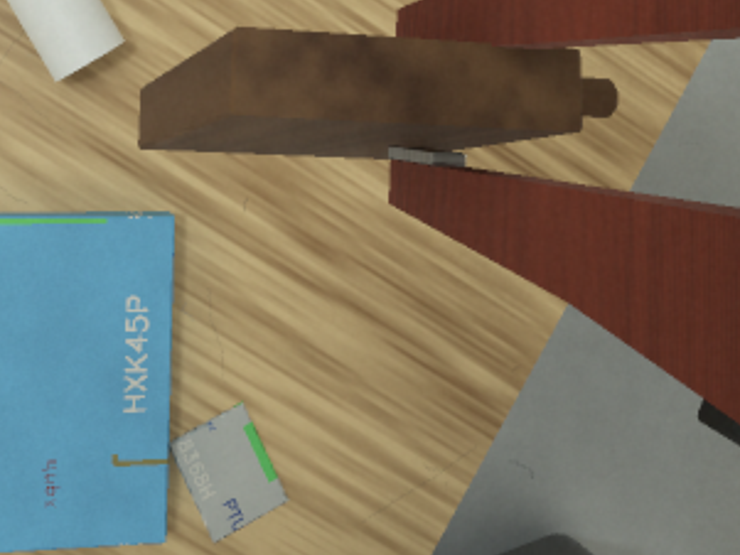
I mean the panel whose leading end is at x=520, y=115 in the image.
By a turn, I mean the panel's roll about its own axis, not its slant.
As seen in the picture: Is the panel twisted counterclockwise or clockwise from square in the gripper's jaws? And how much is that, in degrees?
Counterclockwise, 6.0°
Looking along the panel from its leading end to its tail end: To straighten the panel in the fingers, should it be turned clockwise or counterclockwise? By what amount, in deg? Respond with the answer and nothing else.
Counterclockwise, 6.0°
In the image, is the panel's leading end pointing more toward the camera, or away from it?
Away
